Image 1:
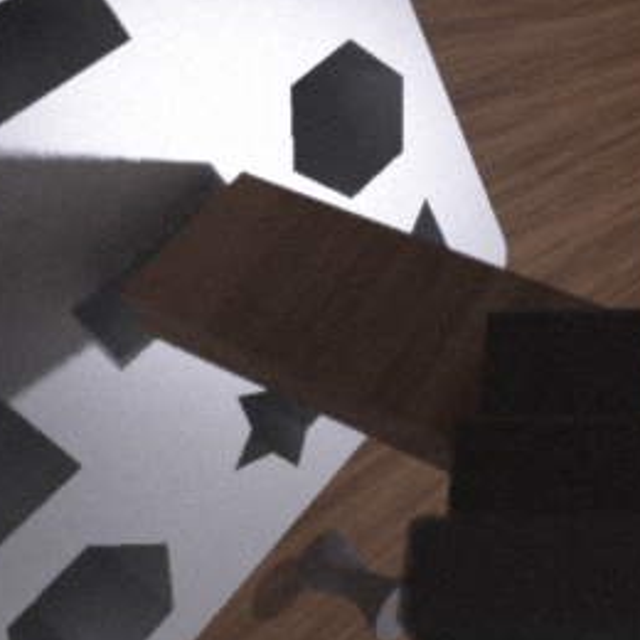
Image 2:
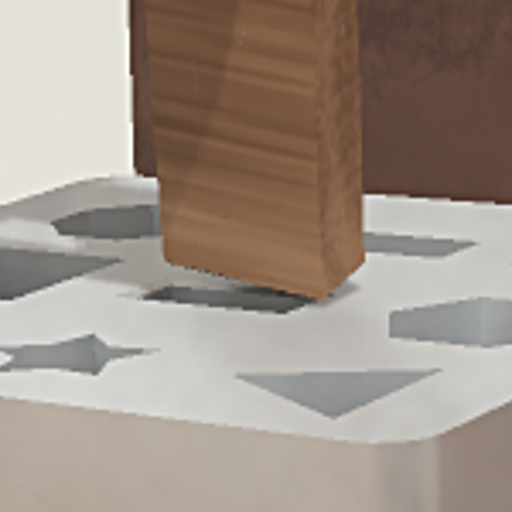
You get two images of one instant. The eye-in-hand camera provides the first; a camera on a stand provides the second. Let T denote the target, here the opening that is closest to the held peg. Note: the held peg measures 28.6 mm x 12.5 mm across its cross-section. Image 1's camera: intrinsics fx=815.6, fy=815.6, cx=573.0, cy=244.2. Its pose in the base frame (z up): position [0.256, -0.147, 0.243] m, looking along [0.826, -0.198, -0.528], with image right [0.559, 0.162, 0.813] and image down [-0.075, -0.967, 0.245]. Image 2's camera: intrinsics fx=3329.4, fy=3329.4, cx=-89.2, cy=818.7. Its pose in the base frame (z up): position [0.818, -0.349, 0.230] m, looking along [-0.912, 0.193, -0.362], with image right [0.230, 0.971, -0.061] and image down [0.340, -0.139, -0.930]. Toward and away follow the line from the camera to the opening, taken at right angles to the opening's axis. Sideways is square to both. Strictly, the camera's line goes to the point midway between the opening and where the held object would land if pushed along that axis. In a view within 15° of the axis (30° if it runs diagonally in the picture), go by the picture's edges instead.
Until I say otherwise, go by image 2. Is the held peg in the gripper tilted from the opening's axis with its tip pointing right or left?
right

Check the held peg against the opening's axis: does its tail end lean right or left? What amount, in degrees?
2° left

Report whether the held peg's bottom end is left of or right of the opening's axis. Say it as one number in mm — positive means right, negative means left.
6.1

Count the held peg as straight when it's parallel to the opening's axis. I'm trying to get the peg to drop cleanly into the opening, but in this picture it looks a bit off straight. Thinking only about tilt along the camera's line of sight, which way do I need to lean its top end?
Away from the camera

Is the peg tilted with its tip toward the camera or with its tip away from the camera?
It's tilted 17° with its tip away from the camera.
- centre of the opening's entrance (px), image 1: (169, 278)
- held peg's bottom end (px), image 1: (195, 250)
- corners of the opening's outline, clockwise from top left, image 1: (73, 313), (215, 196), (250, 247), (122, 363)
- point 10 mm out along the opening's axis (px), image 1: (203, 294)
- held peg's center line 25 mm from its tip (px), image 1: (318, 301)
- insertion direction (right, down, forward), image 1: [-0.81, -0.24, 0.53]
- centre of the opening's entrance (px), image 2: (224, 295)
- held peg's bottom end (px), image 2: (263, 265)
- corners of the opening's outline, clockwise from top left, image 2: (124, 295), (169, 279), (326, 294), (282, 312)
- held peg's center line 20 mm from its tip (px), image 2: (257, 147)
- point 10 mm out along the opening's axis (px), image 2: (222, 231)
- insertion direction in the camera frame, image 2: [0.06, 0.93, 0.36]
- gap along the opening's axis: 4.3 mm
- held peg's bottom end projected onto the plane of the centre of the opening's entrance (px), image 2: (264, 293)
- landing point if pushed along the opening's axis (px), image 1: (181, 243)

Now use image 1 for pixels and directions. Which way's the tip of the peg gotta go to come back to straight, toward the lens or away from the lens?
Away

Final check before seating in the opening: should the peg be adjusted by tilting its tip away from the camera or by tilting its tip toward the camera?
It should be adjusted by tilting its tip 17° away from the camera.
